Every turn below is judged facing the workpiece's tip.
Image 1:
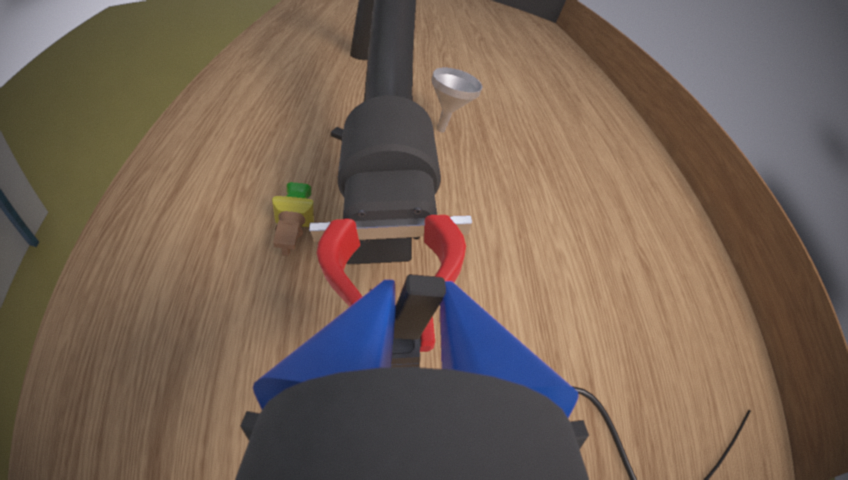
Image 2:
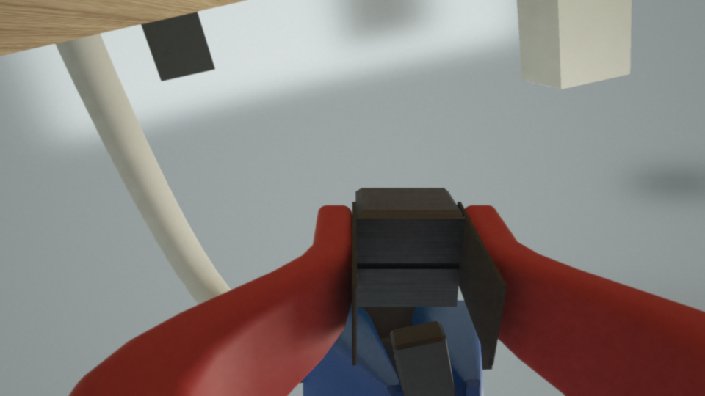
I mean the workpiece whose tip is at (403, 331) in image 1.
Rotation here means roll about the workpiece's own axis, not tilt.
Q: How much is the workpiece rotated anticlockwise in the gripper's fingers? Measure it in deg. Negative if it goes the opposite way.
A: -3.6
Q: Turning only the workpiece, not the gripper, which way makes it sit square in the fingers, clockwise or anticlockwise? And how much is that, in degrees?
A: 3.6° anticlockwise
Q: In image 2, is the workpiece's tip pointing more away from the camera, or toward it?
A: Toward
